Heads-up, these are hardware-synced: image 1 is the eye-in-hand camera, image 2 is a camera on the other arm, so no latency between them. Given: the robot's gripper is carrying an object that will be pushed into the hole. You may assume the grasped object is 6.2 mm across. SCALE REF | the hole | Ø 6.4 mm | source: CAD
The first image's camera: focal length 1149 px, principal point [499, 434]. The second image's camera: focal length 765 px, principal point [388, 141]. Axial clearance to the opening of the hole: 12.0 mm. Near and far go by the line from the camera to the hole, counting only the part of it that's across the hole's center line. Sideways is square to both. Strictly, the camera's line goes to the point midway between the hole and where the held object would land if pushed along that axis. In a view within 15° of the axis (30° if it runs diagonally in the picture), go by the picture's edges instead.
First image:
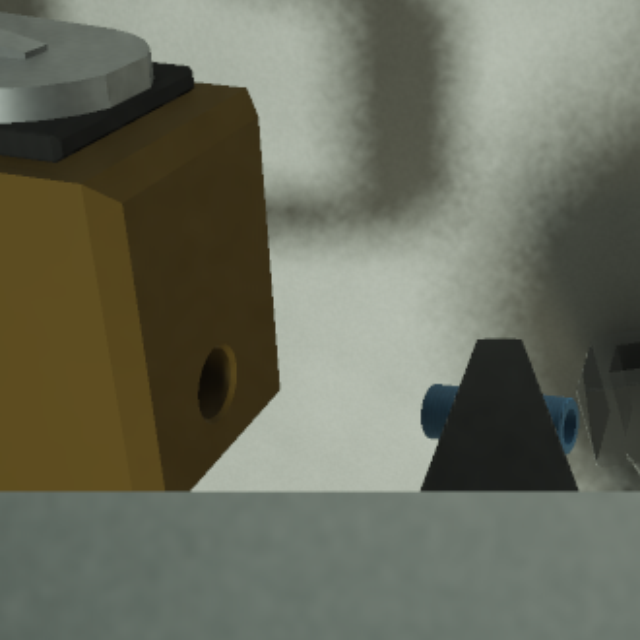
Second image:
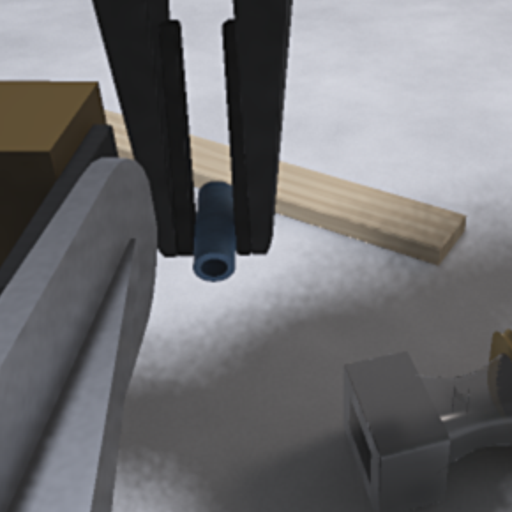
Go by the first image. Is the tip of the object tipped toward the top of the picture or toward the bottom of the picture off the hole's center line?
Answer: Down
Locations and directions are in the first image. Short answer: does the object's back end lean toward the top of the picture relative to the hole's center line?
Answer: Yes
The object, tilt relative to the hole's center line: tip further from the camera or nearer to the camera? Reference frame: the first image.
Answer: Further
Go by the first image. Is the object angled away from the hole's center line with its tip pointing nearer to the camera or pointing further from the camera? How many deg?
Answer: Further, 11 degrees
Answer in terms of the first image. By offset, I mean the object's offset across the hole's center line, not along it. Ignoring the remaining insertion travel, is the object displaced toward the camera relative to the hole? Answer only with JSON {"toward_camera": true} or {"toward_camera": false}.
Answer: {"toward_camera": false}
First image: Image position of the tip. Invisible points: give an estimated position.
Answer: [433, 411]
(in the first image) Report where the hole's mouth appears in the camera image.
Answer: [218, 384]
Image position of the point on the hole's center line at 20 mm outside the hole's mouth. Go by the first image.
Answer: [431, 421]
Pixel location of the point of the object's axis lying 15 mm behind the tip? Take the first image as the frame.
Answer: [559, 425]
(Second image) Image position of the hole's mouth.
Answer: [44, 169]
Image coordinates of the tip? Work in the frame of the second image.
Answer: [214, 267]
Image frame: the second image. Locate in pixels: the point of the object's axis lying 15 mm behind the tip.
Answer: [216, 199]
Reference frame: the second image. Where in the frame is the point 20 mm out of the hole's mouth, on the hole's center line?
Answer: [98, 90]
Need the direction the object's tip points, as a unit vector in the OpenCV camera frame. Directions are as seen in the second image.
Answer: [0.15, 0.61, -0.78]
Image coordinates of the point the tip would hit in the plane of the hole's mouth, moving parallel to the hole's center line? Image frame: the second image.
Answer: [197, 327]
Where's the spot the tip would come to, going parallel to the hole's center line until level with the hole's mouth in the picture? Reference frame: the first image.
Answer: [333, 394]
